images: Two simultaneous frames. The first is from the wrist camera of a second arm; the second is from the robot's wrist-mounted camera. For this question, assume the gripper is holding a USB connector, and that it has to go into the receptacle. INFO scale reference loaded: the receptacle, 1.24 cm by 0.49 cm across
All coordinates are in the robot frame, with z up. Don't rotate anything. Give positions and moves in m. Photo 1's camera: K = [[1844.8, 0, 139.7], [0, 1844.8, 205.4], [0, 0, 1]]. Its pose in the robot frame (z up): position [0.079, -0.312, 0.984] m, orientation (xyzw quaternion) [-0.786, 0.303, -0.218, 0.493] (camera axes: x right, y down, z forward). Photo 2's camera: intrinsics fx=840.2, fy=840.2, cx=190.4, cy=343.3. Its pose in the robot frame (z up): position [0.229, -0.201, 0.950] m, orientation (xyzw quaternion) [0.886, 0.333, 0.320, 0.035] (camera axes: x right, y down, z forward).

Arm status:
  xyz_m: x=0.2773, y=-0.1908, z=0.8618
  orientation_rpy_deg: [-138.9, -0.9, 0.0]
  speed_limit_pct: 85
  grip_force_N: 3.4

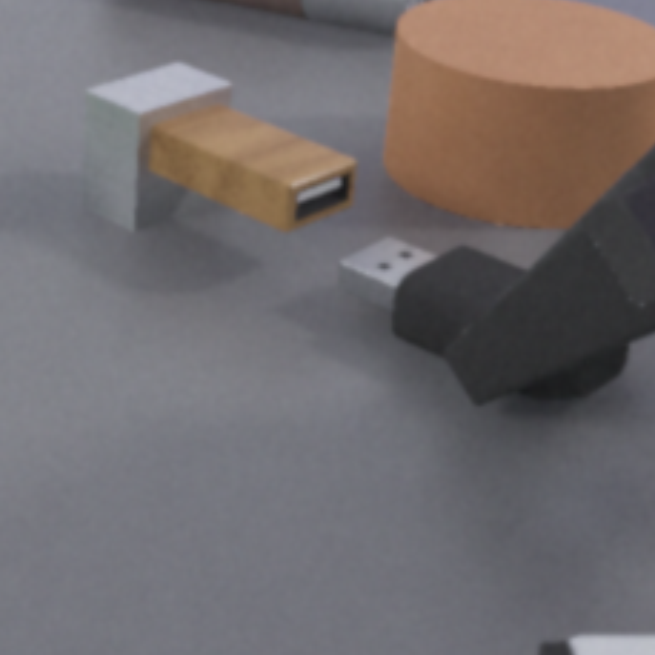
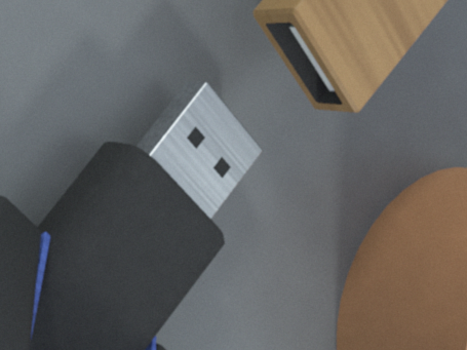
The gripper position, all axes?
x=0.2773, y=-0.1908, z=0.8618
